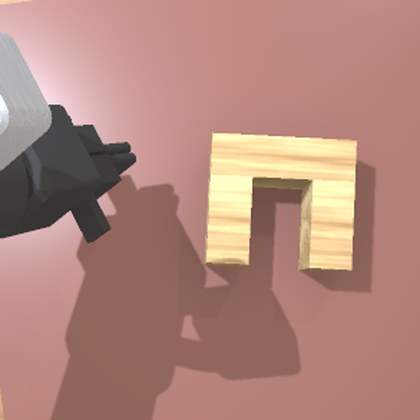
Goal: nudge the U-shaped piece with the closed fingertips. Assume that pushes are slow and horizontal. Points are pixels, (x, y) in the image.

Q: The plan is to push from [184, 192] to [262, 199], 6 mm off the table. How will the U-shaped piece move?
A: It slides along with almost no turn.
